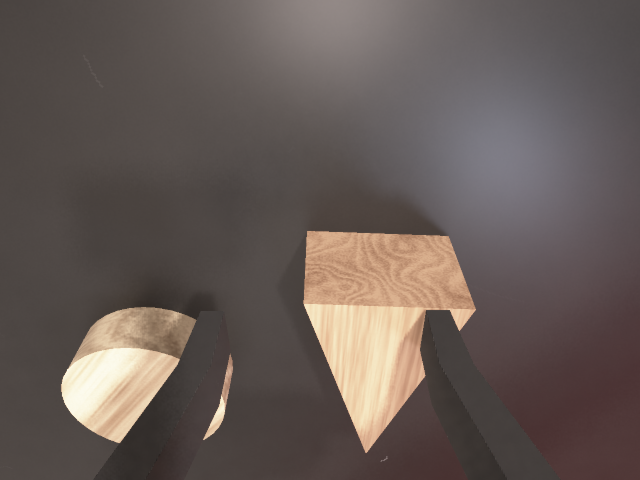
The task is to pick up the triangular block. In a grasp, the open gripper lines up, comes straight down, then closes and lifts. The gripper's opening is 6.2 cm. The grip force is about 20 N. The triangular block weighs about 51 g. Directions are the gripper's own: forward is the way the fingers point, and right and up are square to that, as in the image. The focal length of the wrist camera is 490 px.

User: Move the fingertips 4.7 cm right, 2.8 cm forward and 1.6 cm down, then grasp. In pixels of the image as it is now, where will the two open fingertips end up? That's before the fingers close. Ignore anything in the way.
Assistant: (366, 308) and (529, 307)

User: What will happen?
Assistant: A finger hits the triangular block on the way in.

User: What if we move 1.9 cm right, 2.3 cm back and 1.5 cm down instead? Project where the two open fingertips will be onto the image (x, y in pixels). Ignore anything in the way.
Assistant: (285, 422) and (495, 422)

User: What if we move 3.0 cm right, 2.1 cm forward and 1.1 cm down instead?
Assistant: (322, 310) and (493, 309)

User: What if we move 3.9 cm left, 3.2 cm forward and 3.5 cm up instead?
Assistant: (115, 187) and (301, 185)
